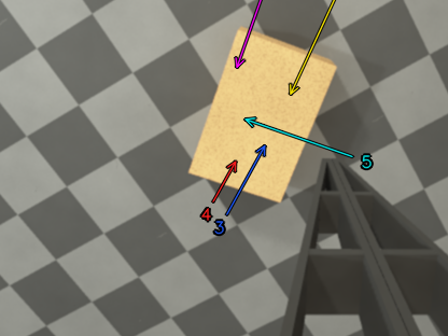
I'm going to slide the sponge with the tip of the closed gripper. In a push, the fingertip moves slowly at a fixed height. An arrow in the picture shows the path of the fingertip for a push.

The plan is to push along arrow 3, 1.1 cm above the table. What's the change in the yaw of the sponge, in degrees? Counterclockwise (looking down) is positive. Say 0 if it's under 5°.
13
